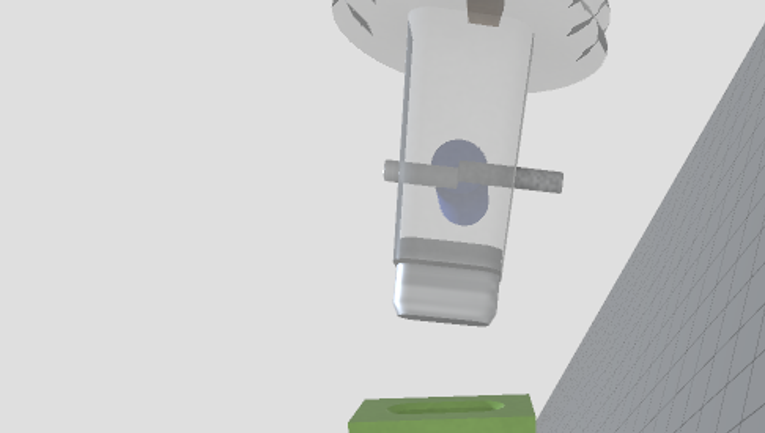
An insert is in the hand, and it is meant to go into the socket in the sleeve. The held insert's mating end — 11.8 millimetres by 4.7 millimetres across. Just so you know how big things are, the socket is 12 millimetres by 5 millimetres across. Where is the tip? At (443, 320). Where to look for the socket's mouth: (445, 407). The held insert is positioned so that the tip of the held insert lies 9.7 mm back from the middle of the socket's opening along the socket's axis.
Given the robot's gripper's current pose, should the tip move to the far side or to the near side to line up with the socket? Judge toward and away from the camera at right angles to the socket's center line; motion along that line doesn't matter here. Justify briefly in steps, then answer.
Tip at (443, 320), socket at (445, 407)
Gap along the axis ≈ 9.7 mm
Pushed straight in, it lands at (446, 403)
Its miss has a component of 3.2 px to the far side
Scale that way ≈ 1.74 px/mm
Offset = 3.2 / 1.74 = 1.8 mm
Answer: Near side
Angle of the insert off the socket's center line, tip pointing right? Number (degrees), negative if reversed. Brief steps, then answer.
Tip at (443, 320)
30 mm back along its center line: (469, 68)
If it were straight, that would be at (433, 42)
The difference has a component of 36.8 px right
At about 8.99 px/mm, that's 36.8 / 8.99 = 4.1 mm
Its back end leans asin(4.1 / 30) = 8° that way, so its tip points left
Answer: -8
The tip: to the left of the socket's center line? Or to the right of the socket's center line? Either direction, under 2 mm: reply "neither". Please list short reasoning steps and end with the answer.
Tip at (443, 320), socket at (445, 407)
Gap along the axis ≈ 9.7 mm
Pushed straight in, it lands at (446, 403)
Its miss has a component of 1.4 px right
Scale that way ≈ 8.81 px/mm
Offset = 1.4 / 8.81 = 0.2 mm
Answer: neither
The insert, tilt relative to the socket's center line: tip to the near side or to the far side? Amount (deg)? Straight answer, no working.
Near side, 14°
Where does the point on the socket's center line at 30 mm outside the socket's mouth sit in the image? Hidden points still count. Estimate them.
(435, 134)
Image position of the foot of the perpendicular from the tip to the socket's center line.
(442, 322)
